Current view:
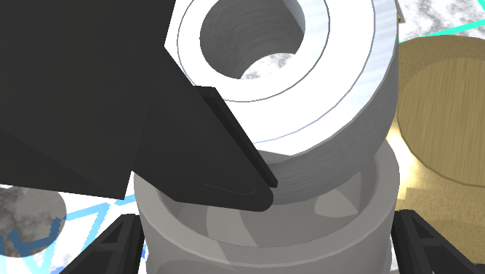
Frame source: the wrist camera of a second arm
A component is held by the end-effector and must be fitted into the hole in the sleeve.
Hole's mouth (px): (266, 162)
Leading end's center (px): (278, 92)
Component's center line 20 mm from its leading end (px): (254, 37)
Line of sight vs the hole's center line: 50.0 degrees
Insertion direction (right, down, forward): [0.01, 0.75, 0.66]
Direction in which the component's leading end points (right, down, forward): [0.21, 0.31, 0.93]
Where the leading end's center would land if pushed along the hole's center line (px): (278, 154)

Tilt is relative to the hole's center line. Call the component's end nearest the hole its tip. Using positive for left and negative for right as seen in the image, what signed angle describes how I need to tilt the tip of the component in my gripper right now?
11.8°

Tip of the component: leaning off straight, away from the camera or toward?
Away

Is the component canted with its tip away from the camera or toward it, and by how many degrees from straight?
Tip away from the camera, 30.2°

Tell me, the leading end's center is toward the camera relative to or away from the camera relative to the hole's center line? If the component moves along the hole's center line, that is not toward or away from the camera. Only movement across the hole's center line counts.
Away

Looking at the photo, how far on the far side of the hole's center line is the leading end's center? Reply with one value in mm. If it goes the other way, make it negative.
2.8
